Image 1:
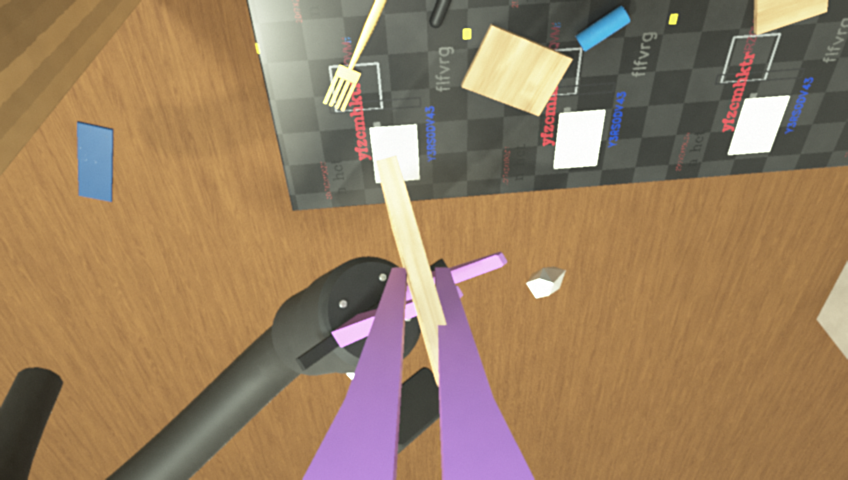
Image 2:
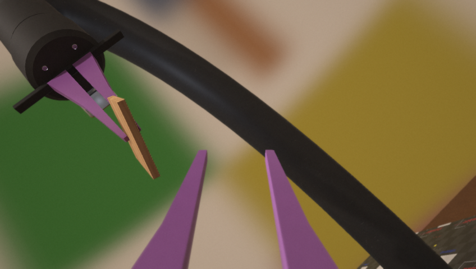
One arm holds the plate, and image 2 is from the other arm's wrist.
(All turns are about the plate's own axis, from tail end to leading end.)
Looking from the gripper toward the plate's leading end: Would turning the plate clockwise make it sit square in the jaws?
yes
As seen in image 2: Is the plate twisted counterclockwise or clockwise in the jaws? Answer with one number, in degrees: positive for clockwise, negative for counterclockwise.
16
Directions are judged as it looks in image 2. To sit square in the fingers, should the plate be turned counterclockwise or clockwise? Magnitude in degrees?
counterclockwise, 16 degrees
